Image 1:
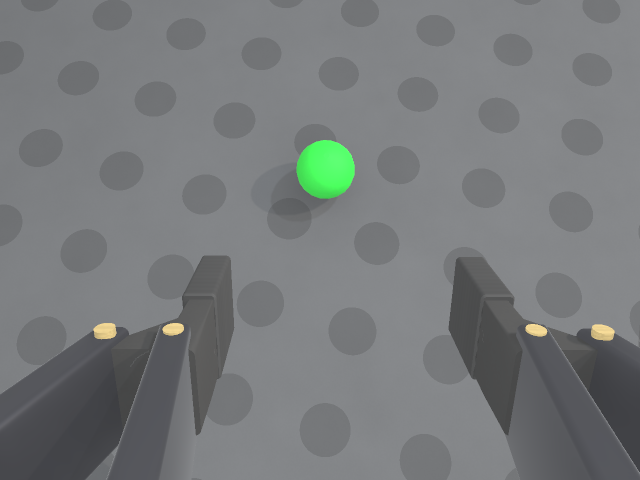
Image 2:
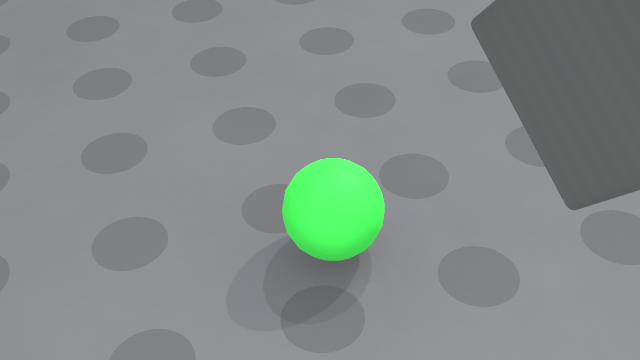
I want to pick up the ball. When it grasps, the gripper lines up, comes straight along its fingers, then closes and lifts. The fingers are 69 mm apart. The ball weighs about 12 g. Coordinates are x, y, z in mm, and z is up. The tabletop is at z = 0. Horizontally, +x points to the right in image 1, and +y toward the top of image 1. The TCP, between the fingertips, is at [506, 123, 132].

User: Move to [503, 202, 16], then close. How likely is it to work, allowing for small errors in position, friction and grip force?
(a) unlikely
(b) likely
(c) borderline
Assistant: a

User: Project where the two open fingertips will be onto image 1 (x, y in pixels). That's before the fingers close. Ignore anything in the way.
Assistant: [262, 205] and [383, 206]

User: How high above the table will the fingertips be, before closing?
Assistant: 16 mm

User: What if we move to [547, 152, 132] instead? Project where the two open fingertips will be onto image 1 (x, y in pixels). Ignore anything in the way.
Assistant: [358, 210] and [564, 211]

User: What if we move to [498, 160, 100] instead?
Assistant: [228, 221] and [403, 222]

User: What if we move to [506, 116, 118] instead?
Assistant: [237, 324] and [443, 325]

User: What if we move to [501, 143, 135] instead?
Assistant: [219, 230] and [434, 232]

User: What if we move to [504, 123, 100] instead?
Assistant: [238, 314] and [423, 314]

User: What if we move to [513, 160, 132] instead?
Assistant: [258, 185] and [461, 186]

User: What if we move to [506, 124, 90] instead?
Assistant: [247, 317] and [424, 318]

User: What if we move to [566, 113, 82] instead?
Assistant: [399, 348] and [572, 349]
